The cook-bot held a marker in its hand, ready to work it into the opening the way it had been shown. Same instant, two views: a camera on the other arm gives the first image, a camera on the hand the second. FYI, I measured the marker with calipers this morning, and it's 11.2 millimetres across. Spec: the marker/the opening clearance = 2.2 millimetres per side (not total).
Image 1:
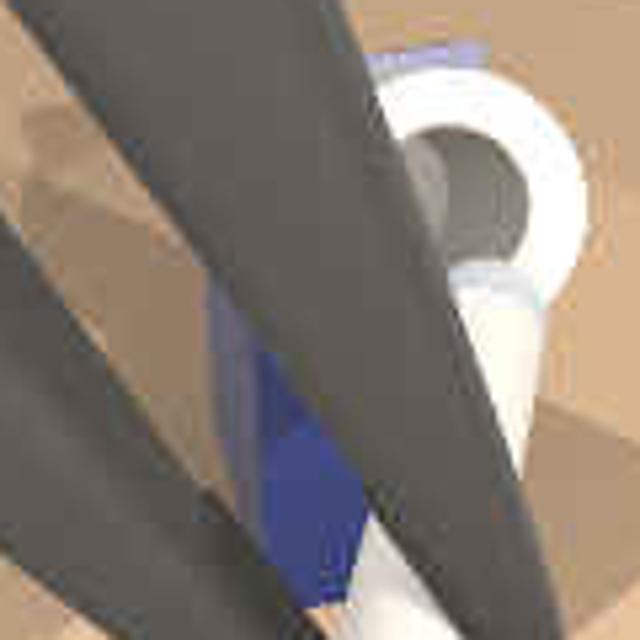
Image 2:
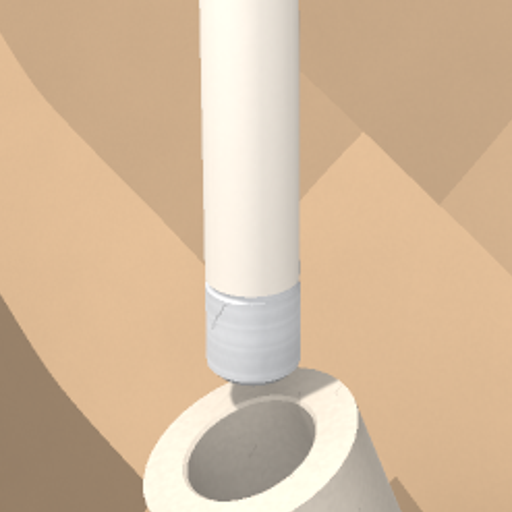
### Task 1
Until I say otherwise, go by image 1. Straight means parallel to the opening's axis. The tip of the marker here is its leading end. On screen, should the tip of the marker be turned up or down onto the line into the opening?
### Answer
down
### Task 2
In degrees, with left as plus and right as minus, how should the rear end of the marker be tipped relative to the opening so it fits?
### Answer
-14°
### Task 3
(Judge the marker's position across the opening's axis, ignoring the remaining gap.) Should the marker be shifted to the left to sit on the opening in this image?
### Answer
Yes
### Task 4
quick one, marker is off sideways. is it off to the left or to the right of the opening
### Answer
to the right
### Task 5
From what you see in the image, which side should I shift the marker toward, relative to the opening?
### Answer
The left
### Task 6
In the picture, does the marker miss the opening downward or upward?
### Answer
It misses downward in the picture.
